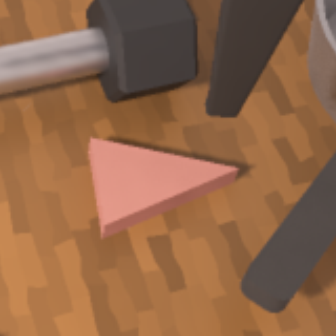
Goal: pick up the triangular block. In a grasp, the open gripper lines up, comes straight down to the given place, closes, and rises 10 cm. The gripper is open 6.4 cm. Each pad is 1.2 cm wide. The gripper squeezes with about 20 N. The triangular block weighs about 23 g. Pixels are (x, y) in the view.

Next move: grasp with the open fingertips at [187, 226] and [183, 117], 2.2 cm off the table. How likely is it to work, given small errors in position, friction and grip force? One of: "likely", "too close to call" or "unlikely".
unlikely
